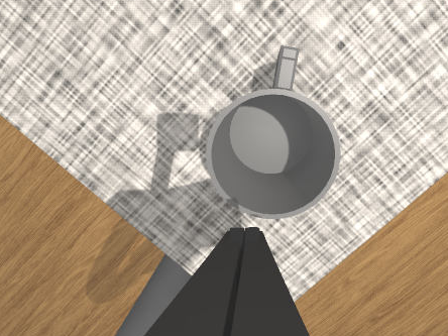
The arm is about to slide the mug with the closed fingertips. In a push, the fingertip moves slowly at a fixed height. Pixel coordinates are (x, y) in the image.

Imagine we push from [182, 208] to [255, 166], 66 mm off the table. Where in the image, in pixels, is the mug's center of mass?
[272, 134]

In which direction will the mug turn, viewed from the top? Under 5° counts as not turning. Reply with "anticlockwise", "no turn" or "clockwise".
anticlockwise
